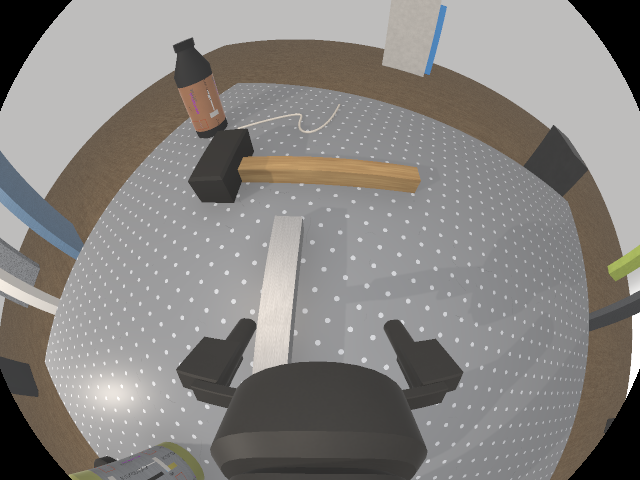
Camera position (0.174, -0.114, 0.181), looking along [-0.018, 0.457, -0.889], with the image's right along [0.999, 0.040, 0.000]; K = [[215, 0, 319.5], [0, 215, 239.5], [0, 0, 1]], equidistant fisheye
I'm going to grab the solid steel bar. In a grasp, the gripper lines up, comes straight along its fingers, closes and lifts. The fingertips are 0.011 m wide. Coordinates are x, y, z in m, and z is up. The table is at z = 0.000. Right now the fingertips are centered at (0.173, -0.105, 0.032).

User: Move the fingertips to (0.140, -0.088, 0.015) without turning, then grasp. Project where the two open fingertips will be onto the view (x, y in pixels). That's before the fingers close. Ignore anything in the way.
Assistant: (227, 302) and (335, 307)

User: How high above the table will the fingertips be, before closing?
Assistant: 0.015 m

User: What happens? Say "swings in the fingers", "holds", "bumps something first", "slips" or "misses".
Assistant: holds

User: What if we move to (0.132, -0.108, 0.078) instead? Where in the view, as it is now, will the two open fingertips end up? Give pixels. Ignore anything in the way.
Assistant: (169, 310) and (325, 326)

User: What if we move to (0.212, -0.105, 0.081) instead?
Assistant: (309, 324) and (471, 311)

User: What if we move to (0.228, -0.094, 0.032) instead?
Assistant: (335, 315) and (447, 307)

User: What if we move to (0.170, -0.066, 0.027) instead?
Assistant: (260, 275) and (374, 276)
